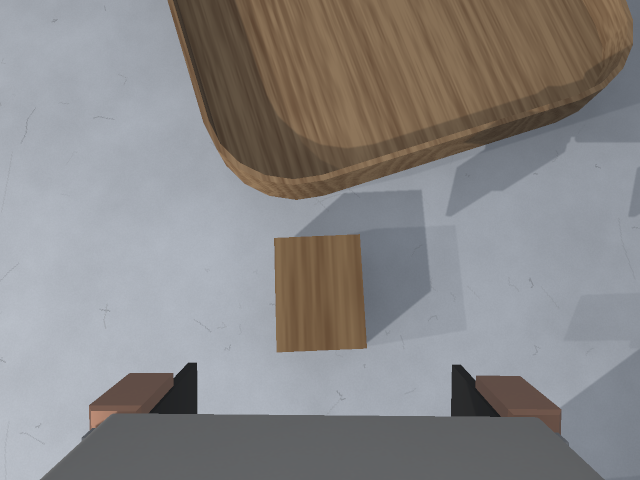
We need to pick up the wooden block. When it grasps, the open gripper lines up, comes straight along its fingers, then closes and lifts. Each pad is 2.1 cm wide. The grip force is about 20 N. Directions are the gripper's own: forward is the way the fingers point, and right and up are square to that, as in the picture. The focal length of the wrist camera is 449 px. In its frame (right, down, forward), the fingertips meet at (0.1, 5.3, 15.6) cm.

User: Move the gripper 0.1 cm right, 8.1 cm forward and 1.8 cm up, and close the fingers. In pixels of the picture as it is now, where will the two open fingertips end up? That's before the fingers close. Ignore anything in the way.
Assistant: (242, 297) and (410, 298)

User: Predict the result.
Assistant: It's held firmly, and lifts cleanly.

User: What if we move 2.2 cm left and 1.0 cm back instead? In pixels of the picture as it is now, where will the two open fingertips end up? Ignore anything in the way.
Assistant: (123, 401) and (392, 404)

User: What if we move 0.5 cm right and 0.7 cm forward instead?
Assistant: (217, 383) and (460, 385)

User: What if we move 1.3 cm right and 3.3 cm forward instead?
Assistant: (249, 361) and (458, 362)

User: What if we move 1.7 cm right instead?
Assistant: (245, 391) and (498, 393)
